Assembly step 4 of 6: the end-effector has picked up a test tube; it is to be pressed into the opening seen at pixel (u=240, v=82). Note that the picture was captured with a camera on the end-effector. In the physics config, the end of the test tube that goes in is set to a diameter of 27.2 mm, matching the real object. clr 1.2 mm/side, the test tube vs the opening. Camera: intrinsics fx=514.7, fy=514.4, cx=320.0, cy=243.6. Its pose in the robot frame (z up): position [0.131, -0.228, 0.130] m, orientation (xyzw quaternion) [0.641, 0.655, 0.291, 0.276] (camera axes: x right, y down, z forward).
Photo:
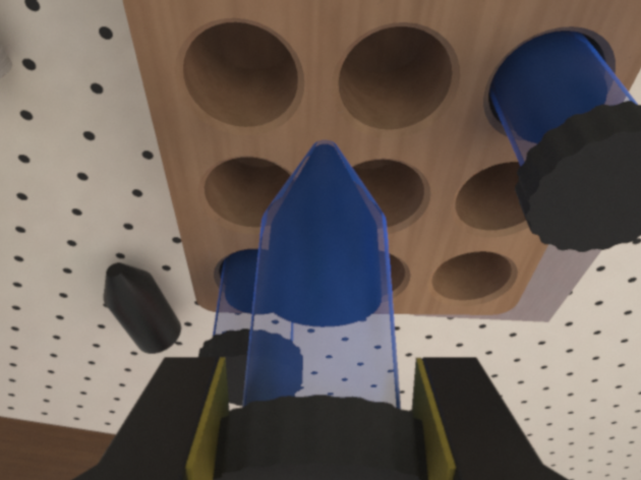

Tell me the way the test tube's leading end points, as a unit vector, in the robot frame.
[-0.12, 0.02, -0.99]
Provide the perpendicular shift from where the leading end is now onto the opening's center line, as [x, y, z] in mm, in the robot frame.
[-7.3, -21.7, 0.0]
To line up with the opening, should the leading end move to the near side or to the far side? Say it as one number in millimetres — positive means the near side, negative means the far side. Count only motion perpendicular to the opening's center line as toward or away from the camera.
5
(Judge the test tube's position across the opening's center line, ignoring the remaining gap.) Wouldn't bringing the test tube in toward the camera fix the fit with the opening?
Yes
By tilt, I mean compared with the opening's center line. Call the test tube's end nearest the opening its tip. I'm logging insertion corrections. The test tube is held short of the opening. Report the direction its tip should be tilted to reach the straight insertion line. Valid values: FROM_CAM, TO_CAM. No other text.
FROM_CAM
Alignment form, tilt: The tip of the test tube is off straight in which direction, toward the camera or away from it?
The tip is off straight by 7° toward the camera.
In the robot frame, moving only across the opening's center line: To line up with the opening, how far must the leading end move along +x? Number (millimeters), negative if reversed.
-7
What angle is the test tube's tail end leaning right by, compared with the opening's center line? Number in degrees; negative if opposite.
-1
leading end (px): [324, 150]
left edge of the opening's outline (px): [182, 76]
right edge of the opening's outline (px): [297, 87]
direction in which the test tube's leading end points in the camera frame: [0.01, -0.81, 0.59]
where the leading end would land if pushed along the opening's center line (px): [323, 108]
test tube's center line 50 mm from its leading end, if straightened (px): [329, 320]
